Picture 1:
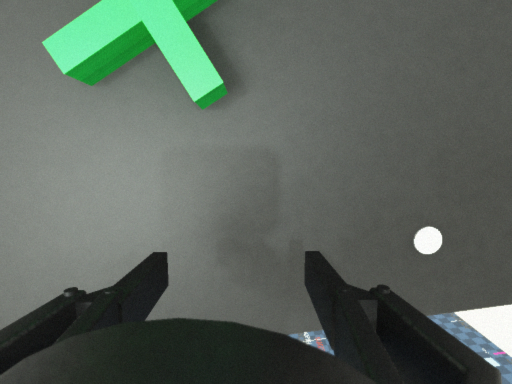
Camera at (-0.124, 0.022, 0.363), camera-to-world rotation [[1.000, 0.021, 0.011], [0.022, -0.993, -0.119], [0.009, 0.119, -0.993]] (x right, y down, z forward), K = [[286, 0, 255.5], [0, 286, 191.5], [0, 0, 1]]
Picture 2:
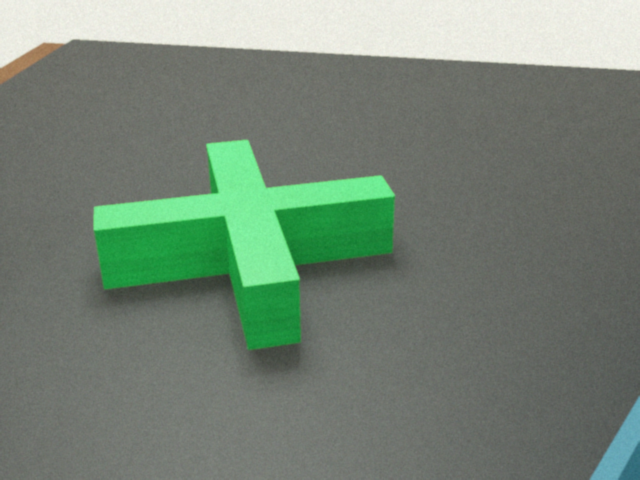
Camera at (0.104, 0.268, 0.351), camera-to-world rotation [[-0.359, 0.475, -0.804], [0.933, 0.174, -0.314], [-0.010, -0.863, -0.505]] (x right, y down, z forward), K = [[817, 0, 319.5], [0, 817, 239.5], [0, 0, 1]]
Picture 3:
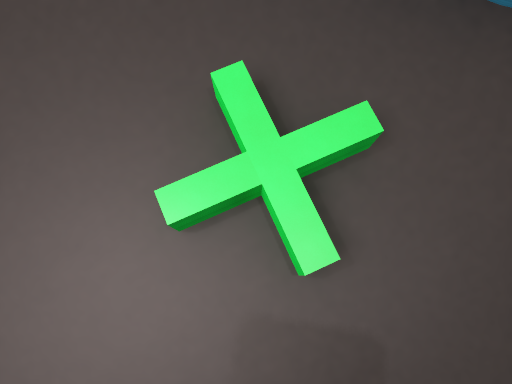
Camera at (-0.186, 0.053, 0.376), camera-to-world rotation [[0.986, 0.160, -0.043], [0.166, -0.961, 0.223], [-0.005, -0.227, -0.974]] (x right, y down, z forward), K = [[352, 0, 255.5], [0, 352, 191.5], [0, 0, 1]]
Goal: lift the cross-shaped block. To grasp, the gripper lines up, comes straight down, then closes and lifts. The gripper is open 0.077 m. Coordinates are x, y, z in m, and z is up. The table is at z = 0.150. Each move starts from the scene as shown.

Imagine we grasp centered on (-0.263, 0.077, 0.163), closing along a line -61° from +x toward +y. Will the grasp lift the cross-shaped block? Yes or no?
No

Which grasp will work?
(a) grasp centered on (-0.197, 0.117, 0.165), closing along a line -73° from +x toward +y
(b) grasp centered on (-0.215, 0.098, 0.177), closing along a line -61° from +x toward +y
(b)

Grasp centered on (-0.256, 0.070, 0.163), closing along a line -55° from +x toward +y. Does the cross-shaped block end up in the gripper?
No.

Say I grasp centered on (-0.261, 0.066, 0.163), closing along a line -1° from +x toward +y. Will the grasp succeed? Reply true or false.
false

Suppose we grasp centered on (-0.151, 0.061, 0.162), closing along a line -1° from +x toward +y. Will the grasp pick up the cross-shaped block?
No.

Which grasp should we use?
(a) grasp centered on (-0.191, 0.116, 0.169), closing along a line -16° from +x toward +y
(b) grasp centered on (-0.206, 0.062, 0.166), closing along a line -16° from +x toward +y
(a)

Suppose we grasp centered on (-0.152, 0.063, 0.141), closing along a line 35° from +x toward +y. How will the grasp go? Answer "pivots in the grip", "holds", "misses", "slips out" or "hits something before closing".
hits something before closing
